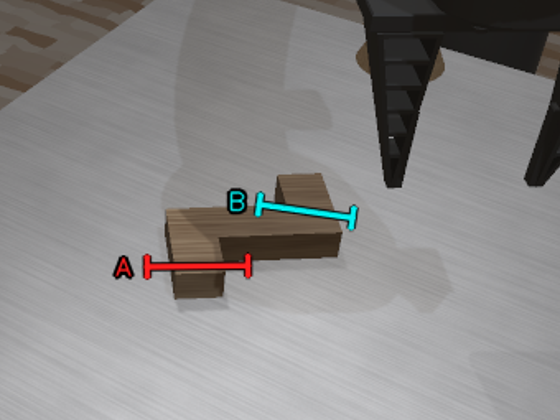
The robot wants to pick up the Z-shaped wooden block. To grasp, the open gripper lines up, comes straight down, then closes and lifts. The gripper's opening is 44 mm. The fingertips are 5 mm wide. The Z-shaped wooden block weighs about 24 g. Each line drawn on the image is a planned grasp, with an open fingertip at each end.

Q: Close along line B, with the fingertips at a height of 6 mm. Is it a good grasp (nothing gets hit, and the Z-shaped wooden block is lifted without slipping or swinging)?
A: Yes
